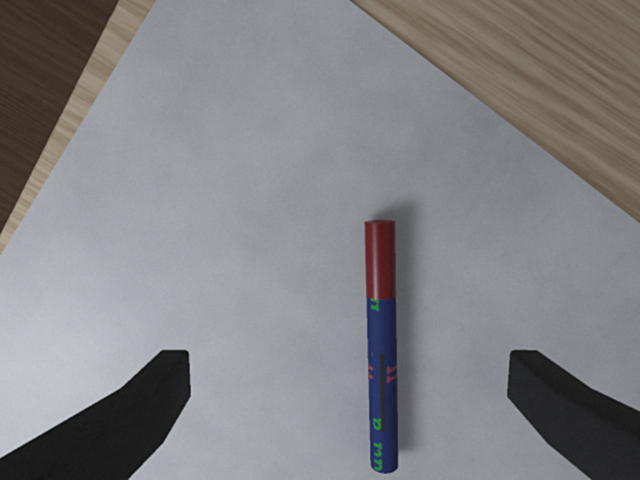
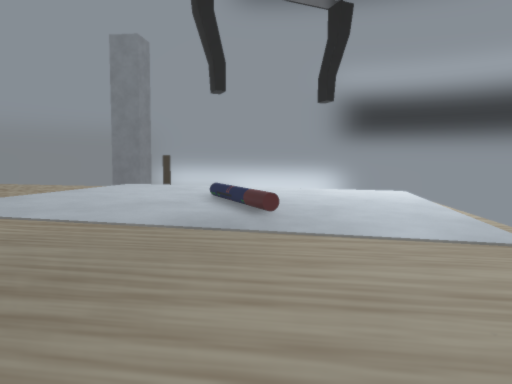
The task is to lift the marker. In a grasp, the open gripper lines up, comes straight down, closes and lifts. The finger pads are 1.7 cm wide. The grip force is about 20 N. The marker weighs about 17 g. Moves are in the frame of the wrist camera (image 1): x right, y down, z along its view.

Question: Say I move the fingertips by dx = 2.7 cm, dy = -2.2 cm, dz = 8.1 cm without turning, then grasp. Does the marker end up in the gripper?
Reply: No.
